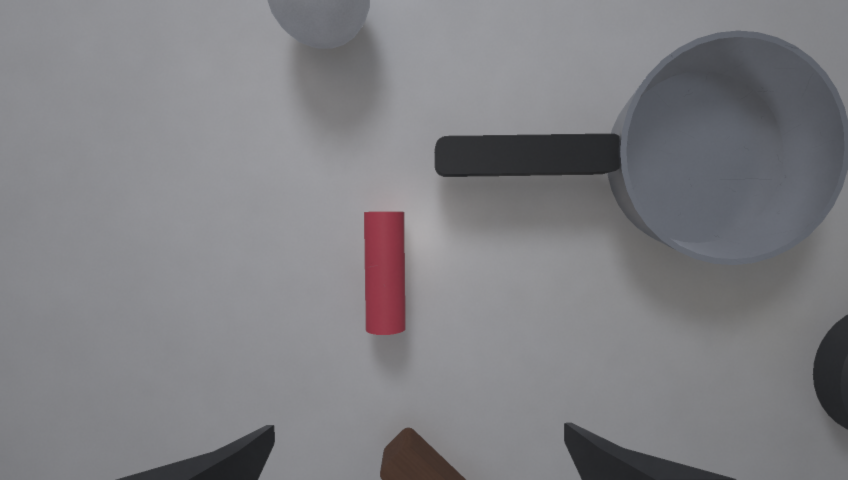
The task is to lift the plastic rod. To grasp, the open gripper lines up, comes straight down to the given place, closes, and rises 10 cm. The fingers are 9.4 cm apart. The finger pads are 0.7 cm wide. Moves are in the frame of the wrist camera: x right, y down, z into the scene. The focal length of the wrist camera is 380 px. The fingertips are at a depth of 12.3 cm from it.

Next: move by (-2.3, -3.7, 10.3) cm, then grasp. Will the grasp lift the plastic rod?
No.
